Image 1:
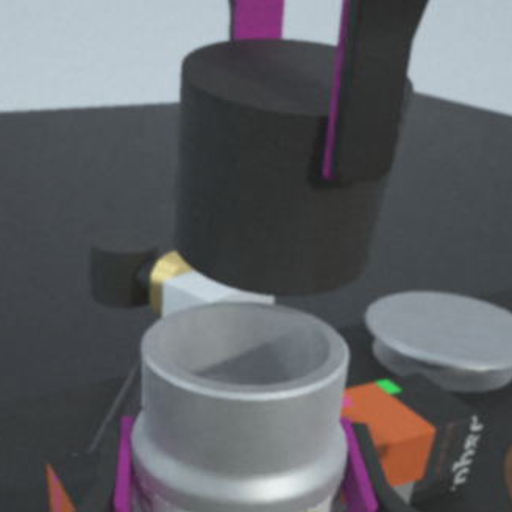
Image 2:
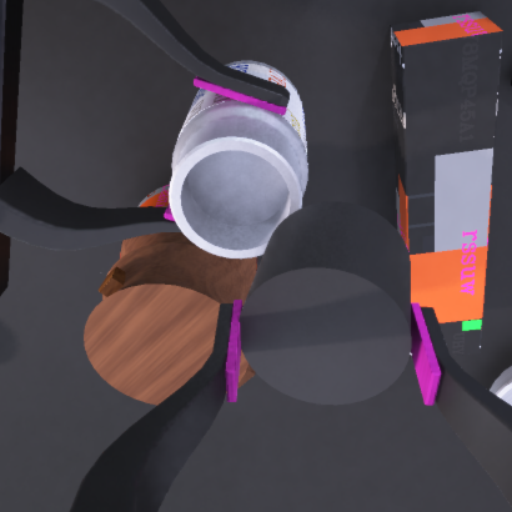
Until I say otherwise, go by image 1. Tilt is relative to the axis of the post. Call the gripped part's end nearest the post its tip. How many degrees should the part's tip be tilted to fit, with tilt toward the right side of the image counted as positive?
4°
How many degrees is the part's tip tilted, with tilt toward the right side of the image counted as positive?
-4°
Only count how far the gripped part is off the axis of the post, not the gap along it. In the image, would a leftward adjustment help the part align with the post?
Yes
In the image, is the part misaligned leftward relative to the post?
No
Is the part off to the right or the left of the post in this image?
The right
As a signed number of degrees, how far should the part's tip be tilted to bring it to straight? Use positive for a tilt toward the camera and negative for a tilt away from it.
+9°
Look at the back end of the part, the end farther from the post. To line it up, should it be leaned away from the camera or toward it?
Away
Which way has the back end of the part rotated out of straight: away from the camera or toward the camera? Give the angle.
Toward the camera, 9°
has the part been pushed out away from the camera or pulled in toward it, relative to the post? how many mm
pushed out away from the camera, 29 mm
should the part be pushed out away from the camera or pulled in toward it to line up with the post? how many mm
pulled in toward the camera, 29 mm
